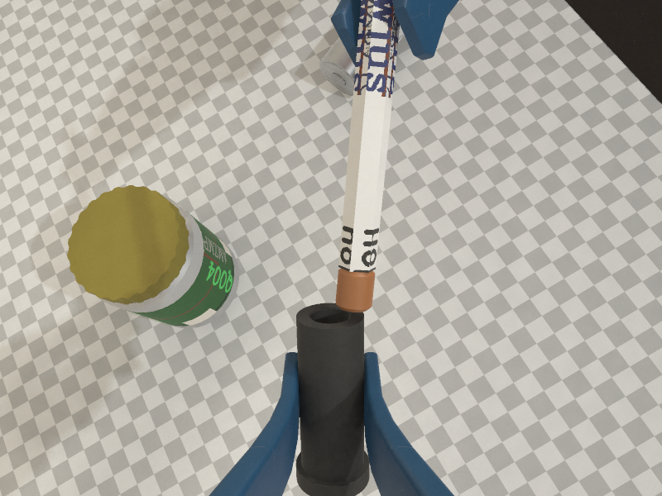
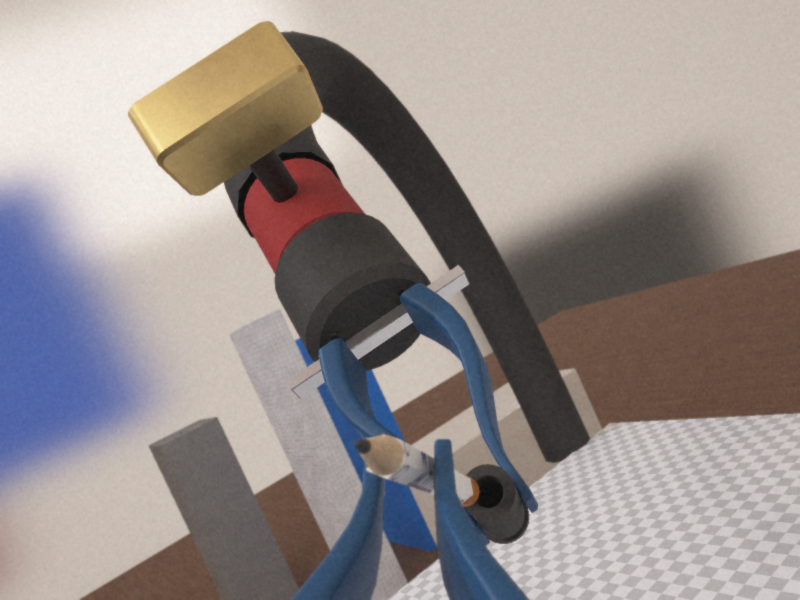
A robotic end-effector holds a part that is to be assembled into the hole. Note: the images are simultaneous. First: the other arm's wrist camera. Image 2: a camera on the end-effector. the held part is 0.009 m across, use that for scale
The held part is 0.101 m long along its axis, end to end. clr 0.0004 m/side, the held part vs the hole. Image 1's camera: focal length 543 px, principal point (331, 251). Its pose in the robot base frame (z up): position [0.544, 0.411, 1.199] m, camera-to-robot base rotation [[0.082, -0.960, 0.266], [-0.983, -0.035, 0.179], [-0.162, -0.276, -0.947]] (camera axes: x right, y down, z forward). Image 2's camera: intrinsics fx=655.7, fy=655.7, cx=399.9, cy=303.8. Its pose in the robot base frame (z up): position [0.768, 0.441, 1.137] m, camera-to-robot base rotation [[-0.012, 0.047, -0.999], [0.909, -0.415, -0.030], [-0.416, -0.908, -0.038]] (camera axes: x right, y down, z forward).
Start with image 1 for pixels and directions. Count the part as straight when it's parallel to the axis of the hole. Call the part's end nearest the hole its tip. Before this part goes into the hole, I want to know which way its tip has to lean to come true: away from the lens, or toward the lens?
Away from the lens
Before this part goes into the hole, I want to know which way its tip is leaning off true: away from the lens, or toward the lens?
Toward the lens
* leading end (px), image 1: (353, 307)
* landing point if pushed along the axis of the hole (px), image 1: (353, 319)
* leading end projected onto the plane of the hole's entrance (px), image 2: (466, 493)
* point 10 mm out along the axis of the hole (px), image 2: (483, 485)
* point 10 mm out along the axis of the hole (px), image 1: (329, 277)
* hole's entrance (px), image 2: (487, 491)
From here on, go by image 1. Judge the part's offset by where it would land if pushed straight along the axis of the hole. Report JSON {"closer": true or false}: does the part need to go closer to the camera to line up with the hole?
{"closer": false}
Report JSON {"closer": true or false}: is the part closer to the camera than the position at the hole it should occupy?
{"closer": true}
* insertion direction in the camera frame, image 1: [0.02, 0.96, 0.27]
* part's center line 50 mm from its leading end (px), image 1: (372, 97)
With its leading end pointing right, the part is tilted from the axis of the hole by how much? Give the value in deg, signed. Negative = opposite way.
-5.4
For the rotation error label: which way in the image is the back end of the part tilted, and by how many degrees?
Right, 5.4°
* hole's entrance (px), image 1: (330, 315)
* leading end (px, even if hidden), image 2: (465, 491)
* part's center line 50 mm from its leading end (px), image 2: (426, 474)
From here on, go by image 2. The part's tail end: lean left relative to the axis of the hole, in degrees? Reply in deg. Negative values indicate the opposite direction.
2.8
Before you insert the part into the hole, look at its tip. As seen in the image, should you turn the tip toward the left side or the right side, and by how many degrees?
The left side, 2.8 degrees
